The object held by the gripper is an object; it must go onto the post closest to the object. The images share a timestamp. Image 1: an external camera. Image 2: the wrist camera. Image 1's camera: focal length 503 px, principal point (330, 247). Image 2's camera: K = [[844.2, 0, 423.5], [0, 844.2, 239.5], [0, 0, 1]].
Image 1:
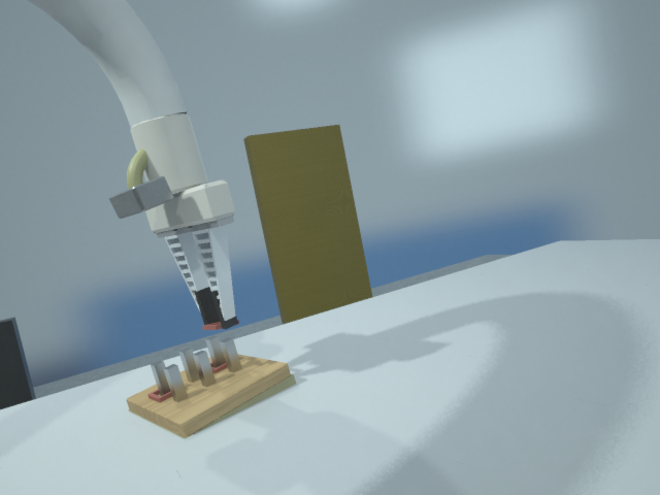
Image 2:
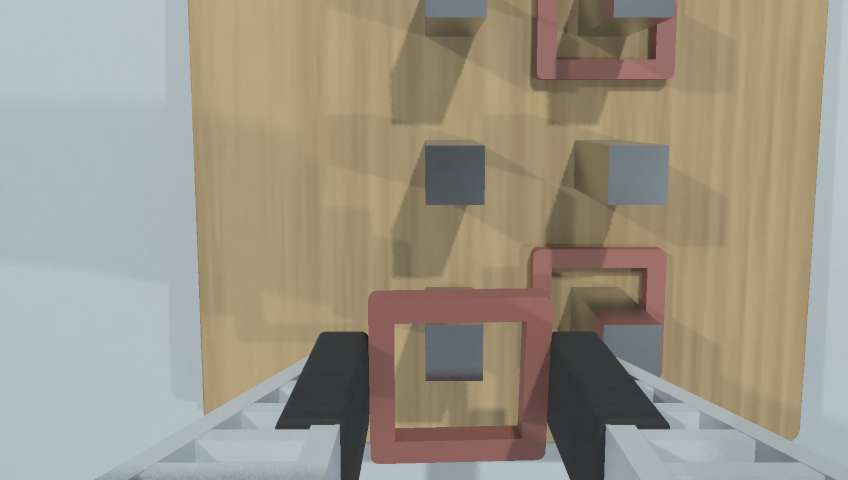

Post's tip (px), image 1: (226, 340)
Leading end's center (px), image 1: (221, 326)
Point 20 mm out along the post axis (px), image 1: (220, 322)
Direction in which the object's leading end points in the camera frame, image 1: [0.17, 0.99, 0.00]
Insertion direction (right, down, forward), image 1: [0.25, 0.96, 0.14]
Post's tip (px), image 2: (454, 352)
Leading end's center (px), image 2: (457, 370)
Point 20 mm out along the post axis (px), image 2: (458, 388)
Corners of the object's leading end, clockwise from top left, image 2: (368, 289), (548, 287), (540, 445), (370, 450)
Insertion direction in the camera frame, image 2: [0.00, -0.14, 0.99]
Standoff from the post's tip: 15 mm
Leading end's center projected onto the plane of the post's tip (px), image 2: (454, 345)
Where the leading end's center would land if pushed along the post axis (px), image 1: (225, 340)
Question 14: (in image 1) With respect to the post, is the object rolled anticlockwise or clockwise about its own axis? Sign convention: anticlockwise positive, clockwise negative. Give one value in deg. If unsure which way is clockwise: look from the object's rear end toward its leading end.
0
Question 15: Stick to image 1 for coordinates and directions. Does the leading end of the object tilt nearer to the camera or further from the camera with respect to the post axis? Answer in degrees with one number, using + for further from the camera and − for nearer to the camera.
-7
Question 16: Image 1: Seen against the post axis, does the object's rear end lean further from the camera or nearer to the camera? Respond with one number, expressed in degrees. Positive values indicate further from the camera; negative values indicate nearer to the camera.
7
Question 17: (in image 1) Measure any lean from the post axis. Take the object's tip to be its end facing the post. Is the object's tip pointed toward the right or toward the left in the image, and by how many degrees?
Toward the left, 7°
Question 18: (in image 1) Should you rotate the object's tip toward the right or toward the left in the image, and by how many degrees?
Toward the right, 7°
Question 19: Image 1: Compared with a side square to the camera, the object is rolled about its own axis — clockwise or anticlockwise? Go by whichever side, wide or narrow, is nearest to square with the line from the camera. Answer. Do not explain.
Anticlockwise
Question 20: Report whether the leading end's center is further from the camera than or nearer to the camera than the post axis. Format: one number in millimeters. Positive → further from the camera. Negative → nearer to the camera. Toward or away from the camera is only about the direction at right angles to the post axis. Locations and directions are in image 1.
-1
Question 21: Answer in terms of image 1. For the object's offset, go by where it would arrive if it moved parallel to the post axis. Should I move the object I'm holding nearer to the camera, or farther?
I should move it farther.
